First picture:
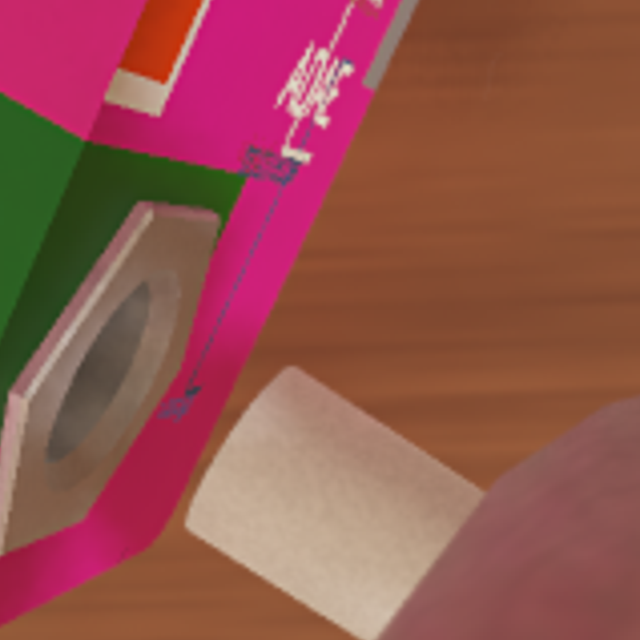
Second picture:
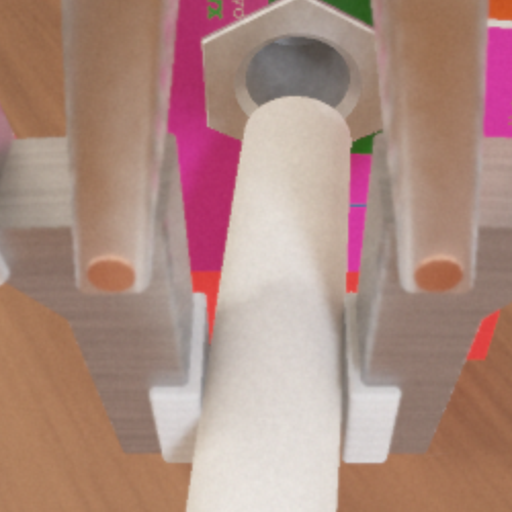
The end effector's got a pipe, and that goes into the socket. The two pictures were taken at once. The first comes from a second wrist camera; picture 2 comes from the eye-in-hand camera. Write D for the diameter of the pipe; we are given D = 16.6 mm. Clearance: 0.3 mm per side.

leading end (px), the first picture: (241, 448)
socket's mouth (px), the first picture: (114, 382)
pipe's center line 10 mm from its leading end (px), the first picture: (343, 514)
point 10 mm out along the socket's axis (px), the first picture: (225, 443)
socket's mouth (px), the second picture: (298, 86)
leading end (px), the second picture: (297, 138)
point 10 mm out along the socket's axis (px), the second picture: (299, 123)
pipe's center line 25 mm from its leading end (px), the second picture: (286, 254)
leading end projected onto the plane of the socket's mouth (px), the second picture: (296, 97)
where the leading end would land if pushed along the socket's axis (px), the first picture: (123, 383)

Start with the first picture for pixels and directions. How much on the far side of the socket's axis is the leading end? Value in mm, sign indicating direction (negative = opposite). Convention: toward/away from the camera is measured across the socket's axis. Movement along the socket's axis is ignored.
2.3

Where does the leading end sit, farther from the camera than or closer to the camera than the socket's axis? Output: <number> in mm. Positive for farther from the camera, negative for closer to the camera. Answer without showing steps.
2.3
